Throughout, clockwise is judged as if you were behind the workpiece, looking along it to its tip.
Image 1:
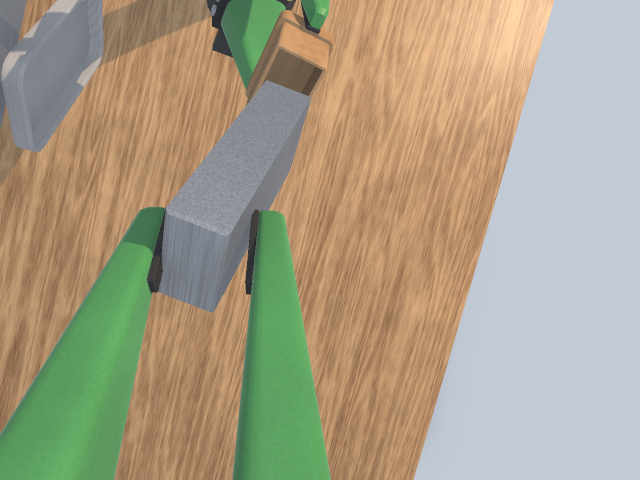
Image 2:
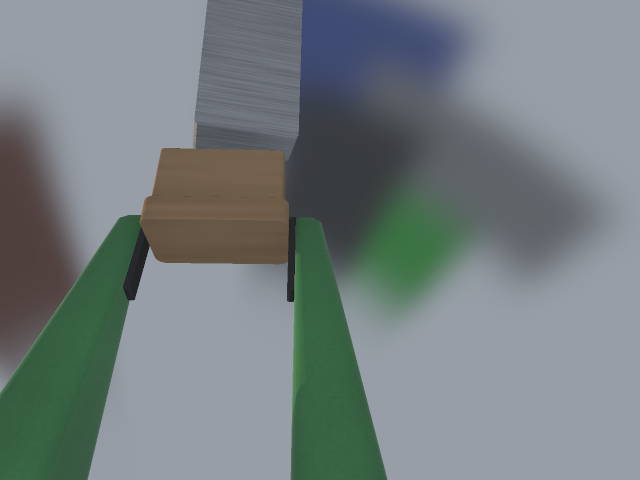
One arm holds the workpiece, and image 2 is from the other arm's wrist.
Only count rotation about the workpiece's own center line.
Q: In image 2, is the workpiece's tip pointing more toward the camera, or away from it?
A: toward

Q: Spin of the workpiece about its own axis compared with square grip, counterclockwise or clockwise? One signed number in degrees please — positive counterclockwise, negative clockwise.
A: -13

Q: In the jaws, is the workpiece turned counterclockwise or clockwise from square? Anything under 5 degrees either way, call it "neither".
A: clockwise
